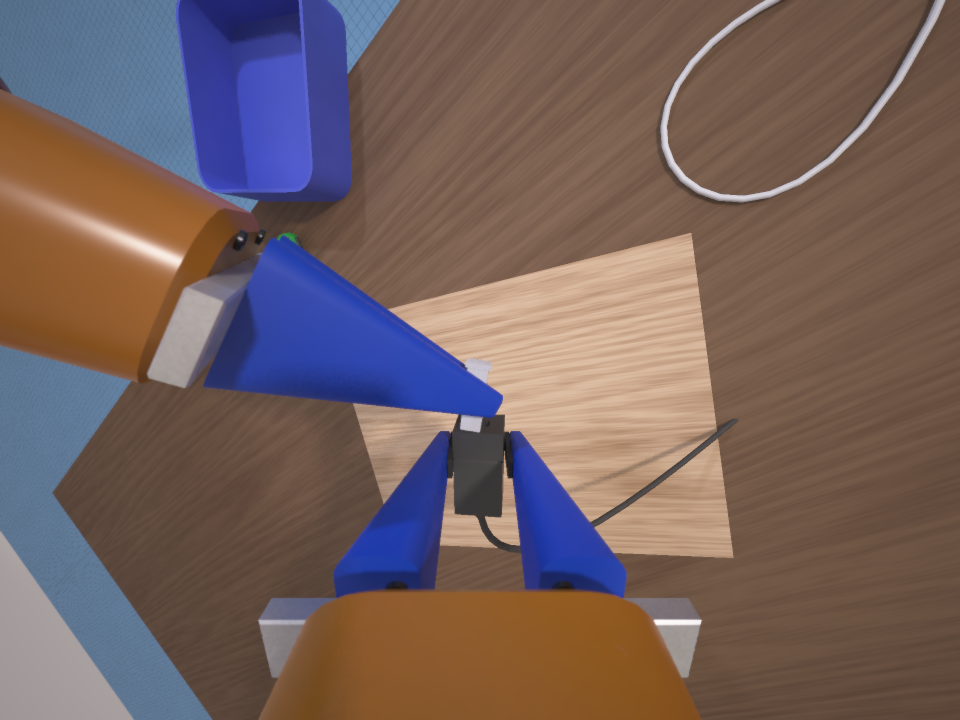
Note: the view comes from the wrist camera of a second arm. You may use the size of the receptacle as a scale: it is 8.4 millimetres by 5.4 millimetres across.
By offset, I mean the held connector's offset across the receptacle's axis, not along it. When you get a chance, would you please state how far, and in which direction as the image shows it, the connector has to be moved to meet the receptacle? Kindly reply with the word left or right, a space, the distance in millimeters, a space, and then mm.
right 3.8 mm
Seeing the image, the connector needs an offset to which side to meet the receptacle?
The right
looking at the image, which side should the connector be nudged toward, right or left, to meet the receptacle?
right
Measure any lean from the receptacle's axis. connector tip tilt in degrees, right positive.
-7
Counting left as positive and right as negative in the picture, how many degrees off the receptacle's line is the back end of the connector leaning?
-7°
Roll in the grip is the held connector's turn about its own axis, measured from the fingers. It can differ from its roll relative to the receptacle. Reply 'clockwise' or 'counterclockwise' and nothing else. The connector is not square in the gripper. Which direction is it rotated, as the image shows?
clockwise
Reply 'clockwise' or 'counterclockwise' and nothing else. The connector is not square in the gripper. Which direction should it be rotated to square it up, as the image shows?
counterclockwise
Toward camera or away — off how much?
7.0 mm toward the camera.
